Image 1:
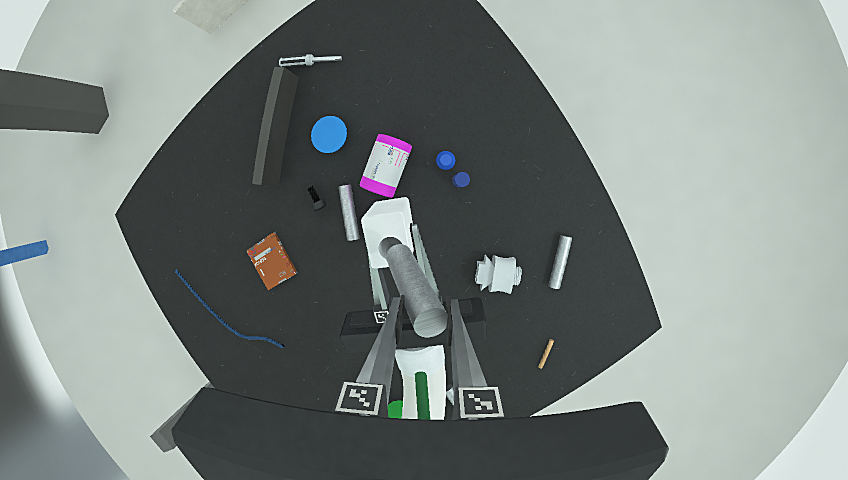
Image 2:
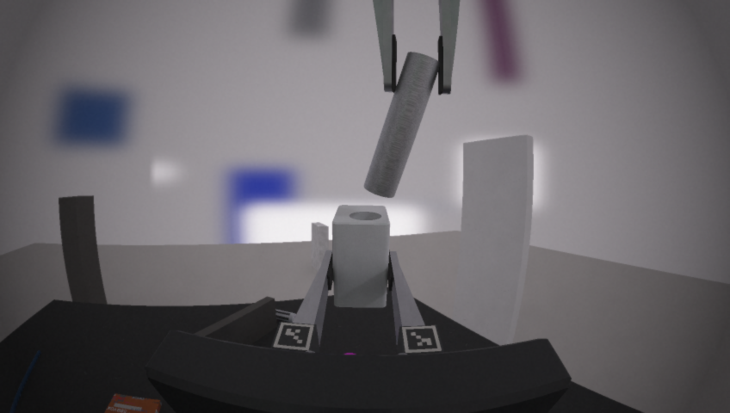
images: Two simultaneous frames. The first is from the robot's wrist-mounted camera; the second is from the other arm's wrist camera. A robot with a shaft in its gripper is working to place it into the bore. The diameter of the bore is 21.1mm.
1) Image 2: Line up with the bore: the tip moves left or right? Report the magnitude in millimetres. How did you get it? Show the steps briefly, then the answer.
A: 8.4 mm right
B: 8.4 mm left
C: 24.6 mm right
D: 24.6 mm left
Tip at (379, 190), bore at (365, 215)
Gap along the axis ≈ 16.9 mm
Pushed straight in, it lands at (378, 216)
Its miss has a component of 13.0 px right
Scale that way ≈ 1.54 px/mm
Offset = 13.0 / 1.54 = 8.4 mm
=> B
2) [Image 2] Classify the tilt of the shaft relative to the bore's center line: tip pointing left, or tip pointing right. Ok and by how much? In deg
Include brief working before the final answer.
Tip at (379, 190)
50 mm back along its center line: (405, 114)
If it were straight, that would be at (380, 111)
The difference has a component of 23.7 px right
At about 1.65 px/mm, that's 23.7 / 1.65 = 14.4 mm
Its back end leans asin(14.4 / 50) = 17° that way, so its tip points left
=> 17° left
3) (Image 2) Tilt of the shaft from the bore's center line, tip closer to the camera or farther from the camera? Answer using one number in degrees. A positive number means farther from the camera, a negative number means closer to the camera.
7
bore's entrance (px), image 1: (391, 248)
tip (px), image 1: (399, 256)
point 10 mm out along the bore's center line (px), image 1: (389, 253)
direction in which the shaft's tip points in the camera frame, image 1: [-0.27, -0.39, 0.88]
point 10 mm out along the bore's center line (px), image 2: (365, 200)
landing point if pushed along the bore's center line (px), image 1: (401, 248)
